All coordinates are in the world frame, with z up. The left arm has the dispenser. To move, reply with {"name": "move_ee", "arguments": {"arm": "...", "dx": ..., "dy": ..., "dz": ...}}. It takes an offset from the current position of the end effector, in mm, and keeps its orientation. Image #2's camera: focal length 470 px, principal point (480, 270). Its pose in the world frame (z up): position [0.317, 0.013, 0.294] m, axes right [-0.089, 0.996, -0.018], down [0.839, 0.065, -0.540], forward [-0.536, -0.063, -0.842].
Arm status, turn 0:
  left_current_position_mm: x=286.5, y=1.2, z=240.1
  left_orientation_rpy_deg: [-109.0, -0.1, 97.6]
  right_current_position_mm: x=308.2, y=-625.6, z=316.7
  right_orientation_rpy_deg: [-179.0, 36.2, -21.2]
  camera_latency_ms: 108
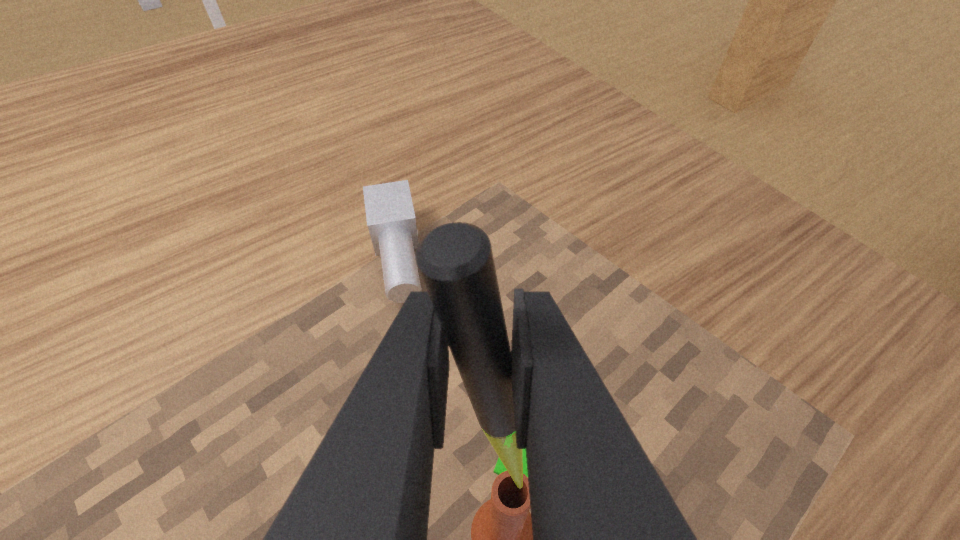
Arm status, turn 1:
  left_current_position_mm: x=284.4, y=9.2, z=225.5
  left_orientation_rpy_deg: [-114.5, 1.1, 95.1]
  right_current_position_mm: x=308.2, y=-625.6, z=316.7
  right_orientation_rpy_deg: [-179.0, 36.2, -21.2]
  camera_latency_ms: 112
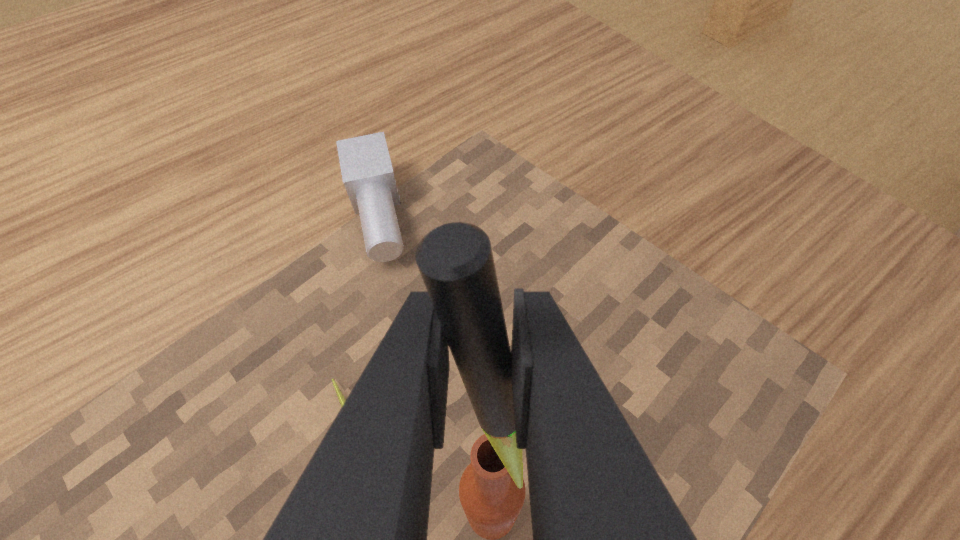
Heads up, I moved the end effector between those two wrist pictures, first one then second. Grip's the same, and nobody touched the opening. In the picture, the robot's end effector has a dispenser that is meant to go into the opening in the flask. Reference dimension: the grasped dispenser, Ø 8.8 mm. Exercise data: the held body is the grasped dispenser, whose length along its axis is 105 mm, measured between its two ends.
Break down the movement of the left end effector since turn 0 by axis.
x=-2.1, y=8.0, z=-14.6
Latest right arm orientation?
[-179.0, 36.2, -21.2]
